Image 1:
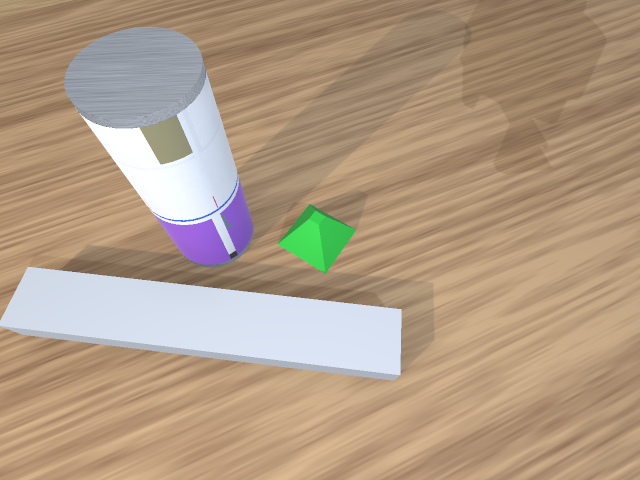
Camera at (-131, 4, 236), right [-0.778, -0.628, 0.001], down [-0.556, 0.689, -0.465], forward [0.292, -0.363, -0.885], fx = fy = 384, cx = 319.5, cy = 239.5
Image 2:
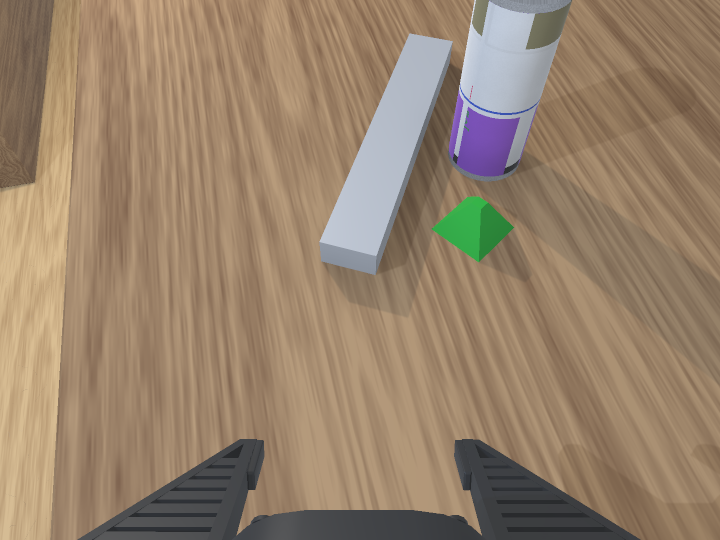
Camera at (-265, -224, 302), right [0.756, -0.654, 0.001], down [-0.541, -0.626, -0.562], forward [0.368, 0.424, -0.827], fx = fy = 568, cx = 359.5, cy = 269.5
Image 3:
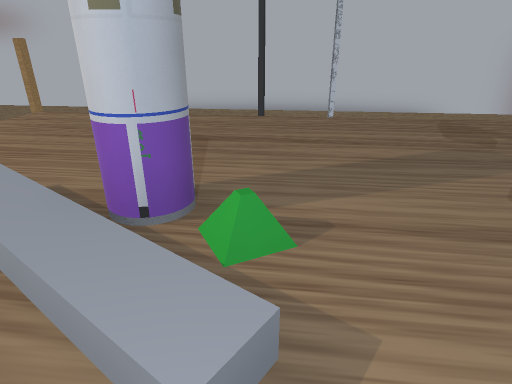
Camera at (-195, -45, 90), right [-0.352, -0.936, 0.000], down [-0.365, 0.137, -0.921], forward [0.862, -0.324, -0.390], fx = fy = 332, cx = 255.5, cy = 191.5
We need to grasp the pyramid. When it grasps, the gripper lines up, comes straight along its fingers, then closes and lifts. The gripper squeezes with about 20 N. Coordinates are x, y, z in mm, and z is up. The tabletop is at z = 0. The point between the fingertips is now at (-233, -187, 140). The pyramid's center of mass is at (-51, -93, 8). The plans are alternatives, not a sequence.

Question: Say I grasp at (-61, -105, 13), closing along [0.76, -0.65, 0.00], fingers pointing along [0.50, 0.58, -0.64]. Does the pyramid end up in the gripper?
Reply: No

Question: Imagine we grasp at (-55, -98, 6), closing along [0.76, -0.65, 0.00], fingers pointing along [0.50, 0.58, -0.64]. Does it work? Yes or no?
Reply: No

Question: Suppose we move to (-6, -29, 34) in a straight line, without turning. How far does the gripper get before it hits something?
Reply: About 257 mm

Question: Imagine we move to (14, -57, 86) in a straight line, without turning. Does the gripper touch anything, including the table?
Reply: Yes
